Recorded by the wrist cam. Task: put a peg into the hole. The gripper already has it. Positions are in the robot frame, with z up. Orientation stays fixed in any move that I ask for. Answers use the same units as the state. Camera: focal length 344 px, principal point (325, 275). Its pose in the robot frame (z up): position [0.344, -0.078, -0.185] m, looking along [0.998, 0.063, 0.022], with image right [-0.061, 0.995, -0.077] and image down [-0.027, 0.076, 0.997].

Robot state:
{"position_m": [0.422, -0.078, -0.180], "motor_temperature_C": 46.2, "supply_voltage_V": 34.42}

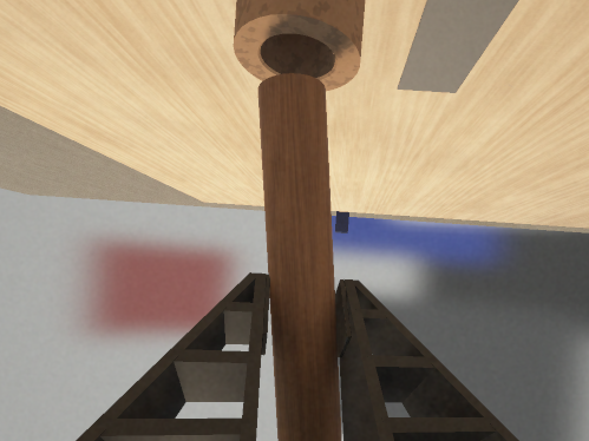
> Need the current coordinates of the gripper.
[0.422, -0.078, -0.180]
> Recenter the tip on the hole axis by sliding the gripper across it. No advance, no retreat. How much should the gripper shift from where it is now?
[0.001, 0.001, 0.000]
